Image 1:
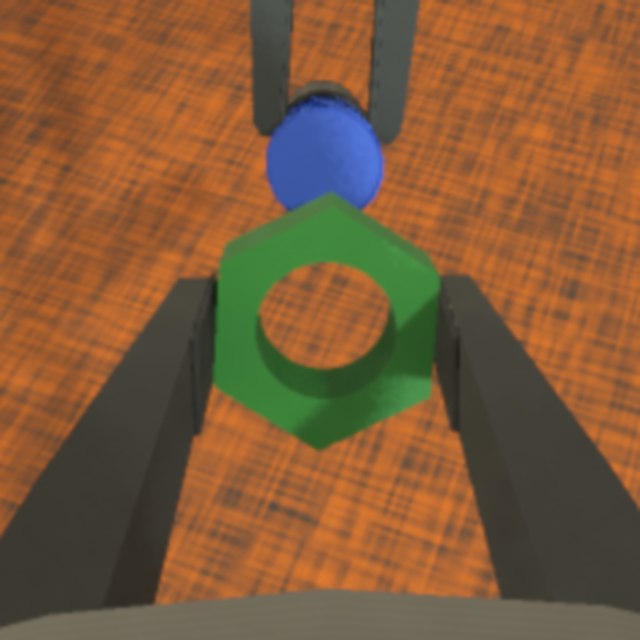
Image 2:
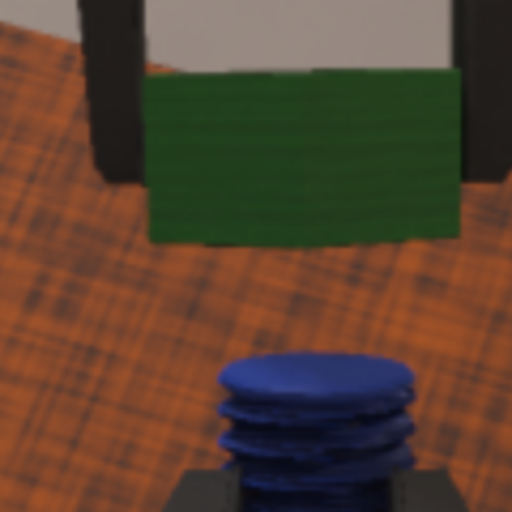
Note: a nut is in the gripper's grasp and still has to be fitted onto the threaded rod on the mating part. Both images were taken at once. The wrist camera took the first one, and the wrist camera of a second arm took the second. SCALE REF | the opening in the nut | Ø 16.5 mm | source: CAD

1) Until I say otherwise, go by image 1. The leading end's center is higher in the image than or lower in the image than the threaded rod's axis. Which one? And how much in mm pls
Lower, 17.2 mm

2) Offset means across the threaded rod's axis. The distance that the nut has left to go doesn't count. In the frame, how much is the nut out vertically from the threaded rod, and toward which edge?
17.2 mm, toward the bottom edge

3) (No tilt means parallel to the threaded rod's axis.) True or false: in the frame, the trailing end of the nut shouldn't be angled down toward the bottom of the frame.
True

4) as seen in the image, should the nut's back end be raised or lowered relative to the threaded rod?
it should be raised.

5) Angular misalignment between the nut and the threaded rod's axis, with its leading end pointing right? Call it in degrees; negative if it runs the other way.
-1
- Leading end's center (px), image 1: (324, 305)
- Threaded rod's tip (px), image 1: (324, 165)
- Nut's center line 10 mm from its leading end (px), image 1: (325, 324)
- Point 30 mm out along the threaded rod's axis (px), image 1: (324, 187)
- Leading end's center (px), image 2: (305, 233)
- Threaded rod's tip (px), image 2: (317, 368)
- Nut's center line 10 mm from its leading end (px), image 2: (302, 114)
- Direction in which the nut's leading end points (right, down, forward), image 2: [0.02, 0.98, 0.18]
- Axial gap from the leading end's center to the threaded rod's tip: 8.5 mm
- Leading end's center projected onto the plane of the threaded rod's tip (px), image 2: (305, 331)
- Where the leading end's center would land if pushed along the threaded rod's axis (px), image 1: (323, 293)

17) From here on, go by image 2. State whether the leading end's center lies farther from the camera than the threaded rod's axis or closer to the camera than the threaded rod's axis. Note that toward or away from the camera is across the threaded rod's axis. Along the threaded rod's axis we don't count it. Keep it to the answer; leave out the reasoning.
Farther

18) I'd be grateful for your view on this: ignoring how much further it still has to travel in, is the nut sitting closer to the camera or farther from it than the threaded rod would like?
farther
